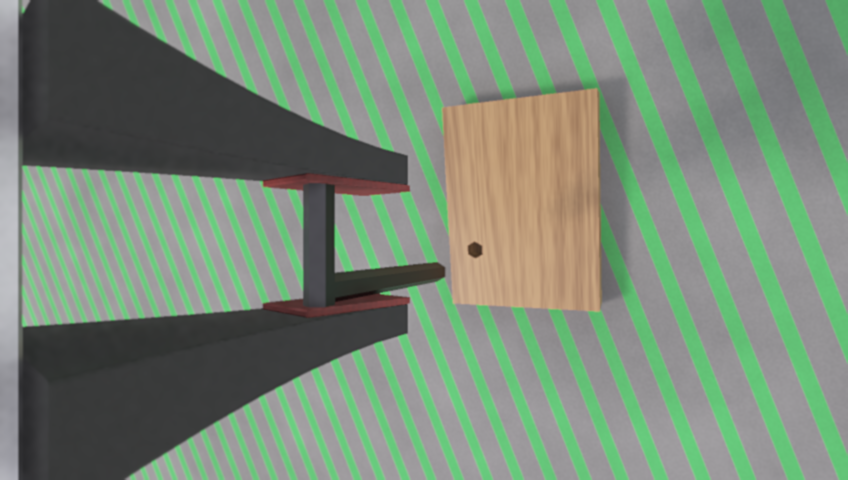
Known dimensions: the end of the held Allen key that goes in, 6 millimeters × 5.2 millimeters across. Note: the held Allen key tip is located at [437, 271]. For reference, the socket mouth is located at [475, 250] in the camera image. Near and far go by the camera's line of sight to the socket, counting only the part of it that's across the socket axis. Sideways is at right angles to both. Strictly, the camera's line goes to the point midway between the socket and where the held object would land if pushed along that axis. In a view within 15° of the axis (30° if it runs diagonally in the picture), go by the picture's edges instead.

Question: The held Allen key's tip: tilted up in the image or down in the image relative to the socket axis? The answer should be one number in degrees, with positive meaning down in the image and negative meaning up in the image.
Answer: +8

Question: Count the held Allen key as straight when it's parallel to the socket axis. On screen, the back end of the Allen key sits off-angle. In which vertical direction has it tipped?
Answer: Up
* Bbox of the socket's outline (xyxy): [467, 241, 482, 258]
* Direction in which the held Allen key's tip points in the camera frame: [0.42, 0.00, 0.91]
